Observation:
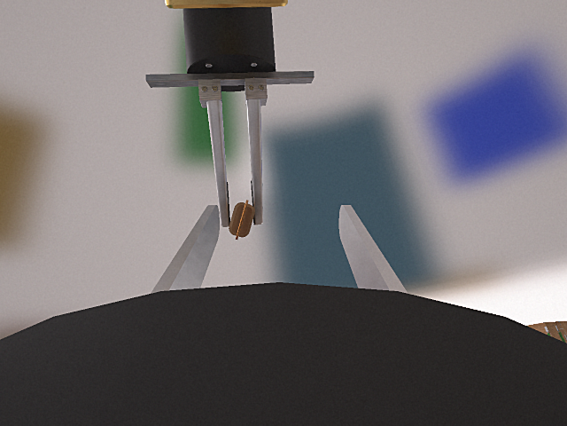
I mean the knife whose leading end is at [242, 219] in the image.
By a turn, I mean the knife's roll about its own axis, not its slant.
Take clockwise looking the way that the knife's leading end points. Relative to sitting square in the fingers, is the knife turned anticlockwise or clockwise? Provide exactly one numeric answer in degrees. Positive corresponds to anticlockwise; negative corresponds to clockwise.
19

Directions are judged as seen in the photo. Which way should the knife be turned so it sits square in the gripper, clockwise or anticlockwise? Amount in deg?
19 degrees anticlockwise
